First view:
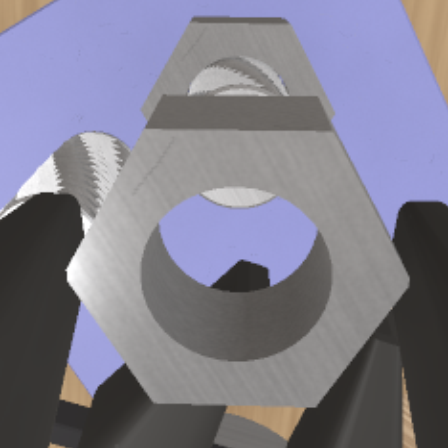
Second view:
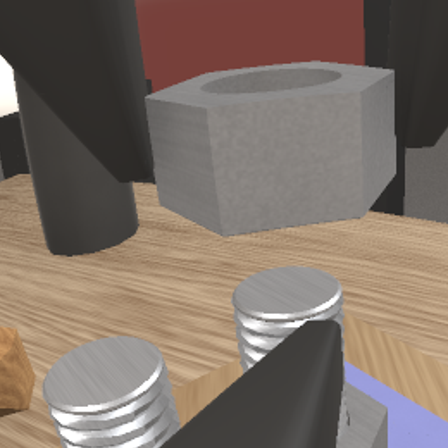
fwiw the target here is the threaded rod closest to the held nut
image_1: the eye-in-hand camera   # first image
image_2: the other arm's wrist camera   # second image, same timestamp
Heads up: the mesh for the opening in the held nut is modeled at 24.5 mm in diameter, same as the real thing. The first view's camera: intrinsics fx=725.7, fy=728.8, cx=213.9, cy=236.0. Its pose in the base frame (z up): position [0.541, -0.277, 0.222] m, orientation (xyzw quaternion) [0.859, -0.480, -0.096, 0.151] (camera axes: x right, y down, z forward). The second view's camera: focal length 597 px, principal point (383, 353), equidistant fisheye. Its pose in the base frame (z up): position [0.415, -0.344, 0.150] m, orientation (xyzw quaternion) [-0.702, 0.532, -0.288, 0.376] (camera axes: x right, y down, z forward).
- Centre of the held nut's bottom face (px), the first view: (238, 220)
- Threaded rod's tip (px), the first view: (239, 149)
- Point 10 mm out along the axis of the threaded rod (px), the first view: (240, 163)
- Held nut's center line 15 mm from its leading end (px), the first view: (236, 261)
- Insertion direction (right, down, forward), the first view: [0.02, -0.35, 0.94]
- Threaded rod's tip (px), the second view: (286, 288)
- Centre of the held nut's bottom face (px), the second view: (279, 188)
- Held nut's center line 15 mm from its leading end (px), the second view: (273, 109)
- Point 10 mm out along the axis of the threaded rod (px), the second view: (283, 244)
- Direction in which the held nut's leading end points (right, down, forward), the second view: [0.01, 0.81, 0.58]
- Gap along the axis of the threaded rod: 23 mm
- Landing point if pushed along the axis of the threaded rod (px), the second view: (287, 300)
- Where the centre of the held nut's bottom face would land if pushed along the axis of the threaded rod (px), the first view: (236, 178)

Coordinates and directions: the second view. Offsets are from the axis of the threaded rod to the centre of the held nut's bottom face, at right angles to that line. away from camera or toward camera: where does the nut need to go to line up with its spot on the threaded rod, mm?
away from camera, 5 mm

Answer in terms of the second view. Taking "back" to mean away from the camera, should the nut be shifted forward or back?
back

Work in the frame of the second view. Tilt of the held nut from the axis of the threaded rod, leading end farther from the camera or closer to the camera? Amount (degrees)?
2° farther

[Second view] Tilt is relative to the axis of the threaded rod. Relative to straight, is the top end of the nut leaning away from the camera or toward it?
It leans 2 degrees toward the camera.

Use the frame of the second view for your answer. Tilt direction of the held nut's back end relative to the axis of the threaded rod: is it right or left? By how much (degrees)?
1° left

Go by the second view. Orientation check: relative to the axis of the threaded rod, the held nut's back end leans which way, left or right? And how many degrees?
1° left

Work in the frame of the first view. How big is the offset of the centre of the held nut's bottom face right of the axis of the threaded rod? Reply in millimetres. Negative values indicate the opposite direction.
-1

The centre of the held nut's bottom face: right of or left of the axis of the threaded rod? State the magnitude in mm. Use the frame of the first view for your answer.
1 mm left
